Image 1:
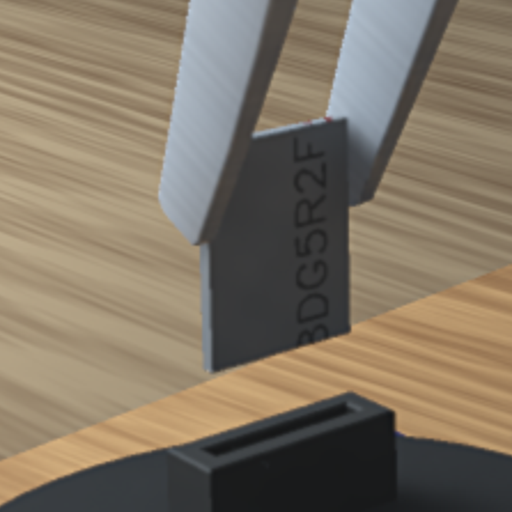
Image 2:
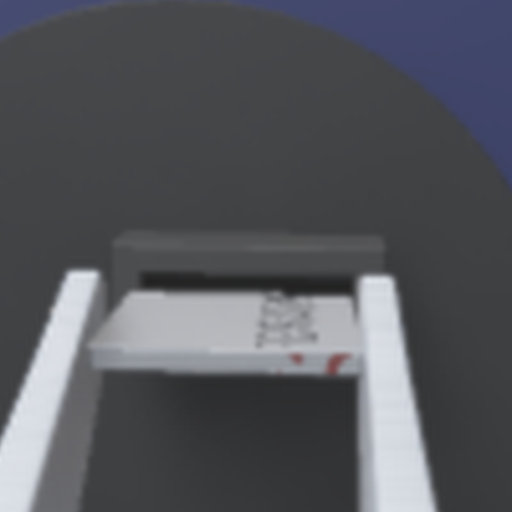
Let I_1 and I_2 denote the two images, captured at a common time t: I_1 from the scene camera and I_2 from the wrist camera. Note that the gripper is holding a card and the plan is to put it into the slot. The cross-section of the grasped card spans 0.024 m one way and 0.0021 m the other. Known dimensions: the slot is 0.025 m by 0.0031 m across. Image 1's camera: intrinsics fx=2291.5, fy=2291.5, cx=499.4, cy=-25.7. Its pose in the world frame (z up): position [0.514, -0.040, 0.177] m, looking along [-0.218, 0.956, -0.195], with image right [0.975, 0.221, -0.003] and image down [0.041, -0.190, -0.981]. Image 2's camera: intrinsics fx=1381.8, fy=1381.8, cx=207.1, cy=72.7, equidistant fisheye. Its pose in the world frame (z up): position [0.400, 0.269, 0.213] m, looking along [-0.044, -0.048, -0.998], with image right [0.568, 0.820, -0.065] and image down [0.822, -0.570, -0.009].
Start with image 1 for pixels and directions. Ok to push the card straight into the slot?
Yes. It's lined up and straight, so push it straight in.
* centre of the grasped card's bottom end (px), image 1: [278, 351]
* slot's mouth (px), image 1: [283, 428]
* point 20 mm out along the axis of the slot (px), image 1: [280, 293]
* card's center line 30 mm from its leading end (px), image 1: [273, 144]
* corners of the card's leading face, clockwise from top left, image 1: [203, 370], [341, 329], [350, 333], [211, 374]
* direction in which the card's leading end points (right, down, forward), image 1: [0.00, 0.98, 0.19]
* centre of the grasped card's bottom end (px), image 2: [239, 304]
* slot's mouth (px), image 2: [247, 290]
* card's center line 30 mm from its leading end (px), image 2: [225, 357]
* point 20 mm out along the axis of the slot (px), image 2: [240, 318]
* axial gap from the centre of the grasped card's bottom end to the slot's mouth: 11 mm
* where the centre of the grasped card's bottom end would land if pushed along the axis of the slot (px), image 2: [244, 288]
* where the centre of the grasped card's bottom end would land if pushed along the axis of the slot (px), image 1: [280, 428]
